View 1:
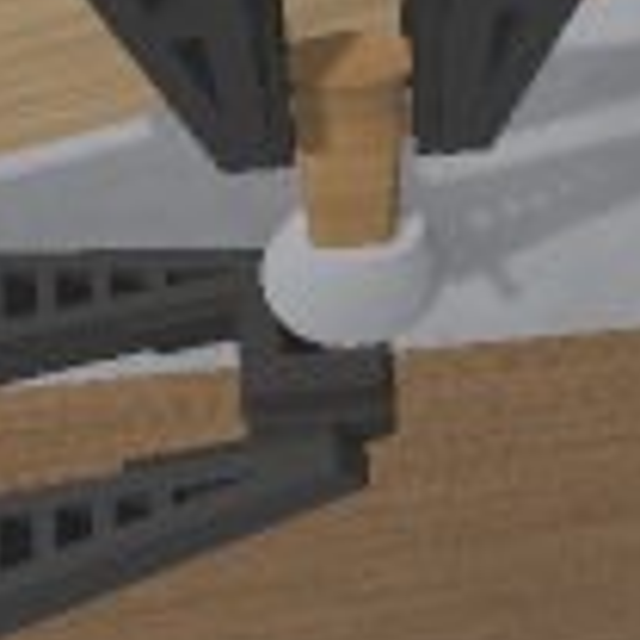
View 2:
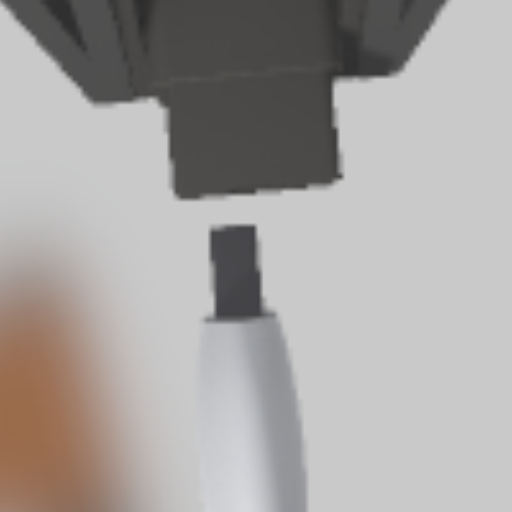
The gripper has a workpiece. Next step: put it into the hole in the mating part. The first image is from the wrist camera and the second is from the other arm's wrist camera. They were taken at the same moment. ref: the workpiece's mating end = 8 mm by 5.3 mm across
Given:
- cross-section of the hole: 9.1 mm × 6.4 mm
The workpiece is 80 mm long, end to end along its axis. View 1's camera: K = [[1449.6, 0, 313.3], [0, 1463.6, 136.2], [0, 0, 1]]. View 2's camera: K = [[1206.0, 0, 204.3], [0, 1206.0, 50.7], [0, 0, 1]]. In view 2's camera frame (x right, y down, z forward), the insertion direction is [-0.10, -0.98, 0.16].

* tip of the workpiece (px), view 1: [355, 339]
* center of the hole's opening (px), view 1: [310, 330]
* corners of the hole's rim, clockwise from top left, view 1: [277, 311], [340, 306], [344, 349], [279, 355]
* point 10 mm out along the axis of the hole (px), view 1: [305, 306]
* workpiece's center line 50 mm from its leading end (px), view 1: [352, 194]
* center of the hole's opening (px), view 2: [256, 189]
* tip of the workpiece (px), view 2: [232, 226]
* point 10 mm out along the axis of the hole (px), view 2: [266, 283]
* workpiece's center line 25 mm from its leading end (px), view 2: [251, 456]
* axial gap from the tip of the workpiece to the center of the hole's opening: 3.6 mm
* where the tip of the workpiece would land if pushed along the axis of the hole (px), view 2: [229, 194]
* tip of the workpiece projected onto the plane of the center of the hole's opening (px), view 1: [356, 347]

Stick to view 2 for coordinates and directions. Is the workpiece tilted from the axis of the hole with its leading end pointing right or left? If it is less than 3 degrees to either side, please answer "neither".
neither

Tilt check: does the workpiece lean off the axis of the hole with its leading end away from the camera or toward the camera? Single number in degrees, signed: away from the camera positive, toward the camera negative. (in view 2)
-2

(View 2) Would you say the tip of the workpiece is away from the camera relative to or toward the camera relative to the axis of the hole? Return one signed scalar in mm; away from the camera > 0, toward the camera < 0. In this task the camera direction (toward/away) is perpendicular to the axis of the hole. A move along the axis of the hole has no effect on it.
+6.2

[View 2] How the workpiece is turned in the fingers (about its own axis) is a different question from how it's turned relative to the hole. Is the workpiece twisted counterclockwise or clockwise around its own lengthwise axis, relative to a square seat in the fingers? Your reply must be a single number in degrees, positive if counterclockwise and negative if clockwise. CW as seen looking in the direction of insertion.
0

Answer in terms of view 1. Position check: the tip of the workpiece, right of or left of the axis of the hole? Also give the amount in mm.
right, 6.0 mm

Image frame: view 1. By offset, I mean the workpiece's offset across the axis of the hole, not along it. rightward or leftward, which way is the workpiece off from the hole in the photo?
rightward
